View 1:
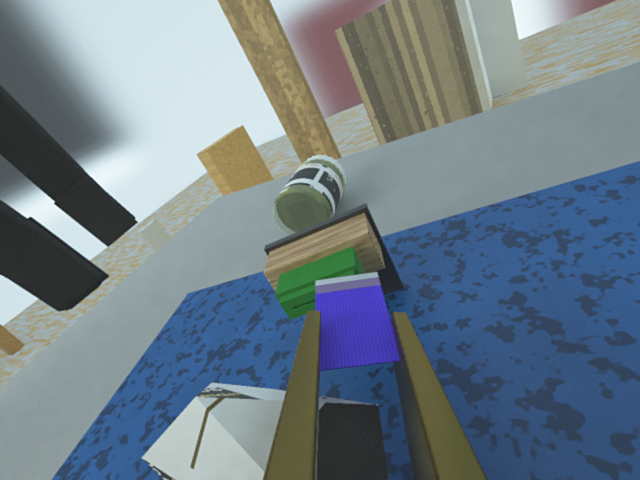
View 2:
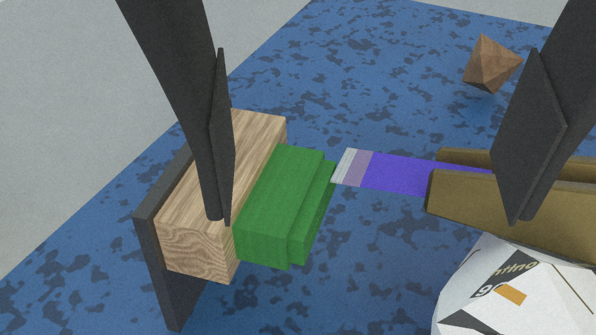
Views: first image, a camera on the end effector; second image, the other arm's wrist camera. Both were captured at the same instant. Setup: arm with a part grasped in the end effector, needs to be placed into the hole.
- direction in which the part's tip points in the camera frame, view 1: [-0.01, -0.46, 0.89]
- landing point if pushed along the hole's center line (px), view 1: [346, 274]
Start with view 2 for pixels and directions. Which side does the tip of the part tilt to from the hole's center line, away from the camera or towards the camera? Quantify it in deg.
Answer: 1.6 deg towards
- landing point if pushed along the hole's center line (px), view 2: [334, 162]
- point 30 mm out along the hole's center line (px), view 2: [409, 229]
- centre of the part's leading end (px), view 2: [339, 163]
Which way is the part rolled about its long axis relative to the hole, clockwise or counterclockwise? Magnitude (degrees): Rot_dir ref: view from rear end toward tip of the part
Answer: 16.5 deg clockwise
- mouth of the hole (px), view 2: [321, 211]
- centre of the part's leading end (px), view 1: [346, 276]
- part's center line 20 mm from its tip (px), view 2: [395, 172]
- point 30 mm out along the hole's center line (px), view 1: [318, 345]
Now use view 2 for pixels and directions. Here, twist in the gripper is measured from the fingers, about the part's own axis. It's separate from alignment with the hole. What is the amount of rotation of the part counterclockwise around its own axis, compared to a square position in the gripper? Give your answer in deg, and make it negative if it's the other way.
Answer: 9.3
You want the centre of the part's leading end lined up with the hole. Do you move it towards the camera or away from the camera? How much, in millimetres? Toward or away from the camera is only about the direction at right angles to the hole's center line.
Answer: 6.6 mm towards
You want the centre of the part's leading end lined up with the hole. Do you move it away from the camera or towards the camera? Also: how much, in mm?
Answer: 6.6 mm towards
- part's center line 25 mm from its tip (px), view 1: [351, 312]
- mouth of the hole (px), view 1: [320, 298]
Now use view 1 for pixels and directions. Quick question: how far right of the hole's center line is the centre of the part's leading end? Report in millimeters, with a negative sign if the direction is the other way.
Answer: 12.3
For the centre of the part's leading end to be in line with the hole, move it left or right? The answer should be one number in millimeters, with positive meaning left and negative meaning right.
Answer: 12.3
